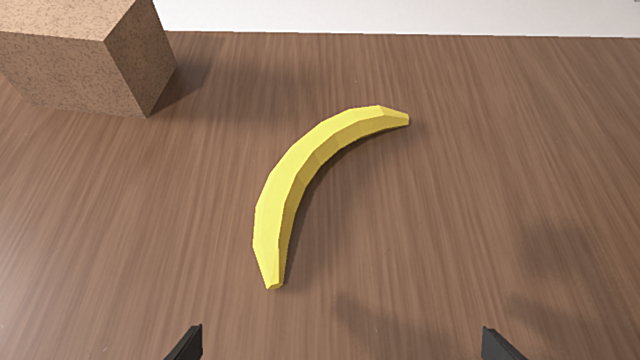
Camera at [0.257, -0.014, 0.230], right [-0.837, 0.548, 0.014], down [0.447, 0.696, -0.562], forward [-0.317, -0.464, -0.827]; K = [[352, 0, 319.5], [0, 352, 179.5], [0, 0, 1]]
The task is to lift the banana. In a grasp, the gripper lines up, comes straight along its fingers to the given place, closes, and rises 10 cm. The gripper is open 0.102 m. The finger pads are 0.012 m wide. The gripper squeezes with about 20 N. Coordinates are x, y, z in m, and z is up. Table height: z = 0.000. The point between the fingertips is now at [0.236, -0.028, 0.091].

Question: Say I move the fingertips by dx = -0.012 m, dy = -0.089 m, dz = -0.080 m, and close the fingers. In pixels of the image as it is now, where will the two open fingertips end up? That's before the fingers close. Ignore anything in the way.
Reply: [199, 232] and [348, 233]

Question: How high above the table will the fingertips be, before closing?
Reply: 0.011 m

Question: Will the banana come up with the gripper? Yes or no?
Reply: Yes

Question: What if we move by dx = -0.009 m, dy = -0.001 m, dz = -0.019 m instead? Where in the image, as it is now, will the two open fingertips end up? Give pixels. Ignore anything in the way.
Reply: [233, 332] and [476, 334]

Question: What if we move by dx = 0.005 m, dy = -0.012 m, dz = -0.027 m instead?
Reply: [196, 332] and [427, 334]
